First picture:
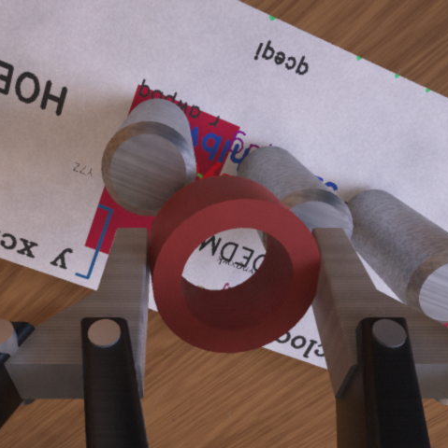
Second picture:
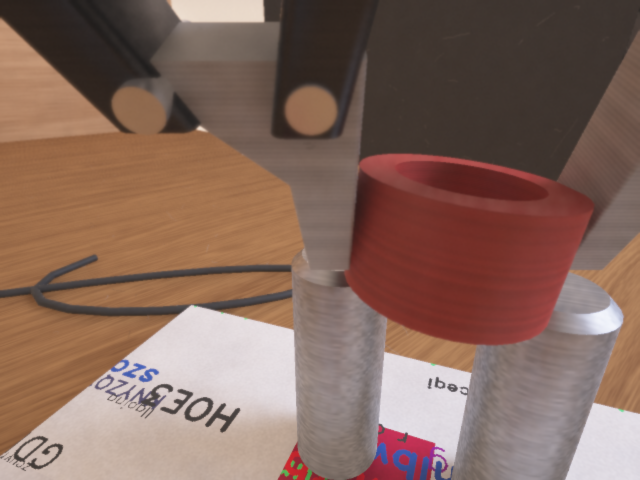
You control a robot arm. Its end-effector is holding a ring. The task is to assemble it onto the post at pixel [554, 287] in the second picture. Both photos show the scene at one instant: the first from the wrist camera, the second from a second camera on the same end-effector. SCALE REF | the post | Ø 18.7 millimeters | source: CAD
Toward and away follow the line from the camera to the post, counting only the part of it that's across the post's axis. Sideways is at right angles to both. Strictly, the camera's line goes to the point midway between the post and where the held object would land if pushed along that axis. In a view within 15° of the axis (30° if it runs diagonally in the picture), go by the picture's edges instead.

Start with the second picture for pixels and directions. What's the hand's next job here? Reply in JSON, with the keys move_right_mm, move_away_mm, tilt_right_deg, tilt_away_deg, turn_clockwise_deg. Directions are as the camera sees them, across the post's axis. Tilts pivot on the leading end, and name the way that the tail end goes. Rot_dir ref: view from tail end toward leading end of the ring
{"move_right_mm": 15.6, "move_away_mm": 10.1, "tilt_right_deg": -5, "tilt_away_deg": -3, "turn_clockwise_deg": 0}
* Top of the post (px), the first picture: [309, 235]
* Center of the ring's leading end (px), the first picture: [219, 246]
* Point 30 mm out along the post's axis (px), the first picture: [361, 307]
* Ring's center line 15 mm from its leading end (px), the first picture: [235, 278]
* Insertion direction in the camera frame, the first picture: [0.00, -0.44, 0.90]
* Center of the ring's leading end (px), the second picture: [440, 283]
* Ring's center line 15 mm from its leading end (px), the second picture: [465, 187]
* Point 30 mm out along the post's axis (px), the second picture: [609, 80]
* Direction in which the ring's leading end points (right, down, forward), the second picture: [-0.10, 0.91, 0.39]
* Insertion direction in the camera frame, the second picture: [0.00, 0.92, 0.40]
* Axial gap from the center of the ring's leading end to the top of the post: 1.7 mm
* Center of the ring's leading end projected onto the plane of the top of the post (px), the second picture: [439, 293]
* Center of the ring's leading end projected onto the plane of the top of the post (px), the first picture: [219, 243]

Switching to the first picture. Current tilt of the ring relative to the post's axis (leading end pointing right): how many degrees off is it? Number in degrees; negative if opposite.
-5

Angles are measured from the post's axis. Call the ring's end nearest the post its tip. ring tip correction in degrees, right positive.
5
